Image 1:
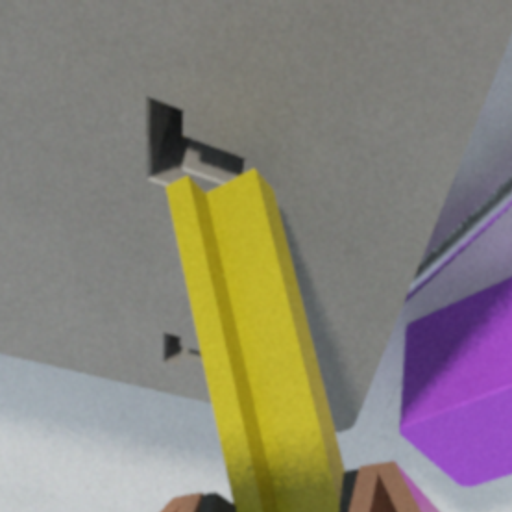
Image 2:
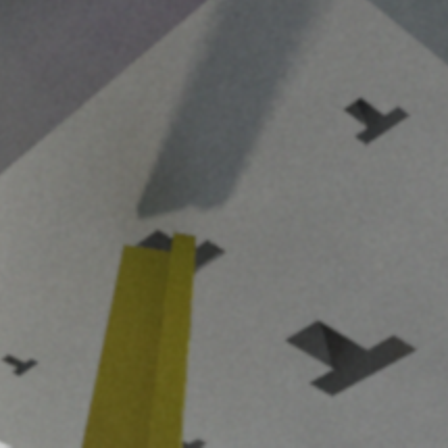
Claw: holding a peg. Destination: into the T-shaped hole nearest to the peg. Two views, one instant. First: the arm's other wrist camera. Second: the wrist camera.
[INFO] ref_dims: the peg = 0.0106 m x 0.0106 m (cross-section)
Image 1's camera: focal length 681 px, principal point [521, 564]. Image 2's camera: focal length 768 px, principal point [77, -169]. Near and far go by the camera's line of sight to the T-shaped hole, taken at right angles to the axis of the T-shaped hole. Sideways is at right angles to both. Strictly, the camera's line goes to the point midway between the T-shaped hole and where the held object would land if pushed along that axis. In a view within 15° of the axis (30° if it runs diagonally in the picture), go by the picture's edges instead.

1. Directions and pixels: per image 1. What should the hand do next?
Swing the peg's rear end 20° to the left and 2° toward the viewer, pivoting on its leading end. Turn it 42° clockwise, as seen from its rear end. Shift the peg 4.5 mm to the left. Then push it straight in.
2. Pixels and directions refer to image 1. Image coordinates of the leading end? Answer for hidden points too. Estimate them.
[229, 194]
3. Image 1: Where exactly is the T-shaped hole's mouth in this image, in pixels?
[197, 158]
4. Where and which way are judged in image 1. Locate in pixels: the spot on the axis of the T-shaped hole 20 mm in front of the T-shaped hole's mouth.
[166, 269]
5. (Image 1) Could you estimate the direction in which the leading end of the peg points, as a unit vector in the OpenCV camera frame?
[-0.29, -0.93, 0.22]
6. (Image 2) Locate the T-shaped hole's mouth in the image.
[173, 253]
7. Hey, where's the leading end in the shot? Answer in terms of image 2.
[158, 260]
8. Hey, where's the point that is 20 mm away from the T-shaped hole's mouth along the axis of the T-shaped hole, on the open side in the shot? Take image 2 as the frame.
[190, 396]
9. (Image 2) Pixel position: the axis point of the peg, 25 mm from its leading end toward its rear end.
[137, 412]
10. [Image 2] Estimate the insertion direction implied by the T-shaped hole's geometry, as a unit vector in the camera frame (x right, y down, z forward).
[0.01, -0.45, 0.90]
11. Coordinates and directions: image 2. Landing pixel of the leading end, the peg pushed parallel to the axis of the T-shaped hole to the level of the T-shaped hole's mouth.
[156, 238]
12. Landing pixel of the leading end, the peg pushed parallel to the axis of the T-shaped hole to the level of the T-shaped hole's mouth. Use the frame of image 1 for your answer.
[233, 177]
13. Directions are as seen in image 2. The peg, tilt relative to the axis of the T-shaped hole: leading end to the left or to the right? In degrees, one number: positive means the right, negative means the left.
9
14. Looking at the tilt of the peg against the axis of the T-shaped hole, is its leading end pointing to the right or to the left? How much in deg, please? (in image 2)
Right, 9°
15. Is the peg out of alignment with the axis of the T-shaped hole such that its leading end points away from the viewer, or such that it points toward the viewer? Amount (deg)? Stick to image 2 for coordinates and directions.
Away, 17°
